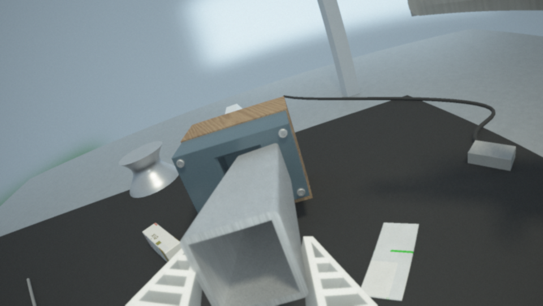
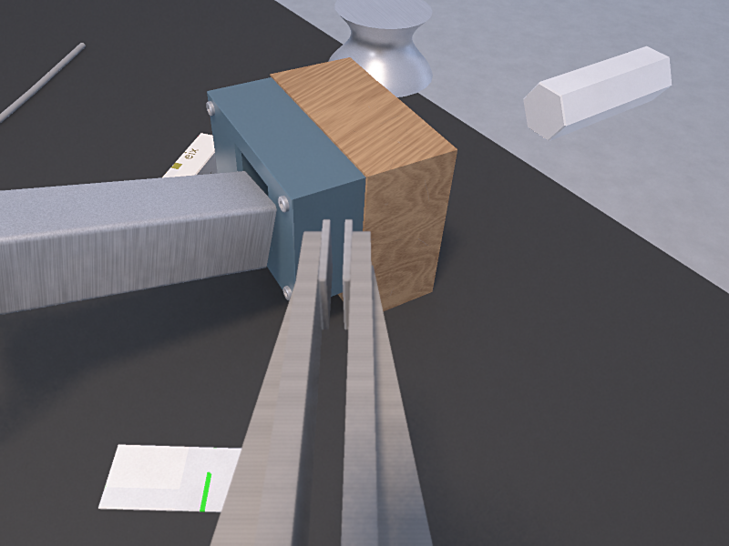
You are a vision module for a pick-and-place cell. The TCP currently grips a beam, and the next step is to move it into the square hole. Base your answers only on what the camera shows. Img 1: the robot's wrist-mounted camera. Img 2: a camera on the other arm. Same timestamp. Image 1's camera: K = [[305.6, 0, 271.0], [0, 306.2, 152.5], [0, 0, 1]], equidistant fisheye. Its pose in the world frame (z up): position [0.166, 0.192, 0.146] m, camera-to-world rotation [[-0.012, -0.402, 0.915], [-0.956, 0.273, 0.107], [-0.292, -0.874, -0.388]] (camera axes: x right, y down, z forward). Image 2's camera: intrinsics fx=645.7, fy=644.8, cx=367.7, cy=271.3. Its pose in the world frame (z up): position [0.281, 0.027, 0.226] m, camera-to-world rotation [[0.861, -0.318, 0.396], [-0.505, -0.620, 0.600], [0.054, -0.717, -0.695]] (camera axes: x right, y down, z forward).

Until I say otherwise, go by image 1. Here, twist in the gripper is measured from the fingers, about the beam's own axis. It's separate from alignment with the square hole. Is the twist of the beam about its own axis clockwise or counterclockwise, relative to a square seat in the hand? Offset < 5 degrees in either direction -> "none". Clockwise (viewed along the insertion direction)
Counterclockwise

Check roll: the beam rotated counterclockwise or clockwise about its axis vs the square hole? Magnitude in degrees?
Counterclockwise, 3 degrees

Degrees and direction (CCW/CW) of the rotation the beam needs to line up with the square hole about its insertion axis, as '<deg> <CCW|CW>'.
3 CW

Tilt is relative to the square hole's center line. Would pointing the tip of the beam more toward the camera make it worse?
No

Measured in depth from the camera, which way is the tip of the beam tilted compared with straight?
Away from the camera

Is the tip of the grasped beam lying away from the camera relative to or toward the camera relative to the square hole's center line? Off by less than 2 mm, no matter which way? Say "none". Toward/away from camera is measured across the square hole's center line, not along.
Toward

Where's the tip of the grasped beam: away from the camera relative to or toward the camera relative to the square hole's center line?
Toward

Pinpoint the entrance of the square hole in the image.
[244, 172]

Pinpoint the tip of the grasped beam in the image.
[264, 170]

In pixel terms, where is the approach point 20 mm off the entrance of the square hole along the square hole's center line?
[242, 186]

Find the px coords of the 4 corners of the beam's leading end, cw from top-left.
[235, 156], [277, 142], [291, 183], [251, 196]

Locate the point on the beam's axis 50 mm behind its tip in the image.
[259, 191]

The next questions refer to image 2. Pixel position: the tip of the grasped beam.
[254, 219]

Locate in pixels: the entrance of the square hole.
[253, 197]

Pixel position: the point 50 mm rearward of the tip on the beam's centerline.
[129, 235]

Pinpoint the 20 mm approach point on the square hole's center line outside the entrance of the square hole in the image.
[208, 210]

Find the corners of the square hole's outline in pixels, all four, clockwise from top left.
[236, 148], [265, 187], [269, 245], [242, 205]

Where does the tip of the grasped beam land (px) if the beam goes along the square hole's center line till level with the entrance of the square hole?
[267, 215]

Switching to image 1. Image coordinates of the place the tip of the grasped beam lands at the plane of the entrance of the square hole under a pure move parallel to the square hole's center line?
[264, 166]
